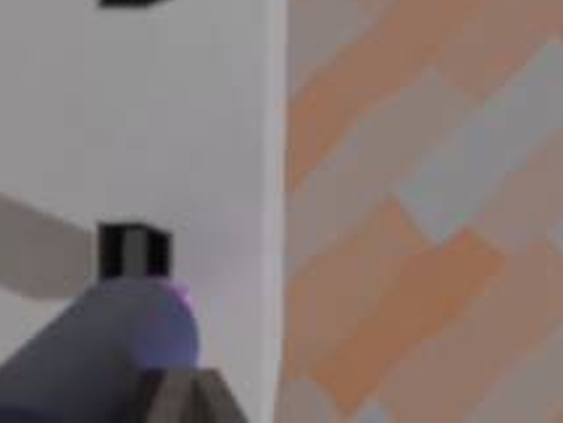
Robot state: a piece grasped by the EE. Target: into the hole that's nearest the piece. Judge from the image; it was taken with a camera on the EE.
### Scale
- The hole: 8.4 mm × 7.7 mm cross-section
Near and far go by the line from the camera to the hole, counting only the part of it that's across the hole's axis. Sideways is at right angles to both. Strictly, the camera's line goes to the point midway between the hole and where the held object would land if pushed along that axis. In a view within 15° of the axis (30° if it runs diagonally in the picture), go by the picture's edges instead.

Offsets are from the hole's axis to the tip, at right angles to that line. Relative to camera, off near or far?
Far
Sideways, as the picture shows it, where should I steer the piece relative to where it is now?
Further left
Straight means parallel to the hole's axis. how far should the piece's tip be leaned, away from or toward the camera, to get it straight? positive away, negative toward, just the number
-7°
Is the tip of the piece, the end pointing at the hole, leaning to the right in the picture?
Yes
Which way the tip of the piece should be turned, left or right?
It should be turned to the left.
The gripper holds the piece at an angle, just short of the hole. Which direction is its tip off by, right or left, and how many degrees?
Right, 6 degrees
